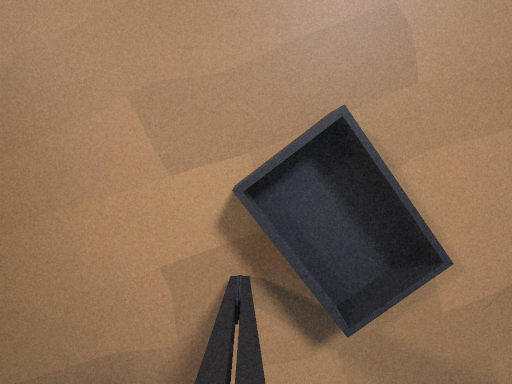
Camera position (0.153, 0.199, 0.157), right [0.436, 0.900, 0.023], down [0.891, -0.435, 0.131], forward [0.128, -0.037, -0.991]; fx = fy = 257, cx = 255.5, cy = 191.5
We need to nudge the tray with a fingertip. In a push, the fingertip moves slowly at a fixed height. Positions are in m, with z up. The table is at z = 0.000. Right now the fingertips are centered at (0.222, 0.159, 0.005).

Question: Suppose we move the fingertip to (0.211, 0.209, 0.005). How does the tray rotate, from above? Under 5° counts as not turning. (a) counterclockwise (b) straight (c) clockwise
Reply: b

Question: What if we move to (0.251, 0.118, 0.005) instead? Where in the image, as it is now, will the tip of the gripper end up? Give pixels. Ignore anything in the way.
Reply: (204, 350)

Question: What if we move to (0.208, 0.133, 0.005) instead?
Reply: (192, 285)

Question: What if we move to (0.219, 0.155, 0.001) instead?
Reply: (233, 282)
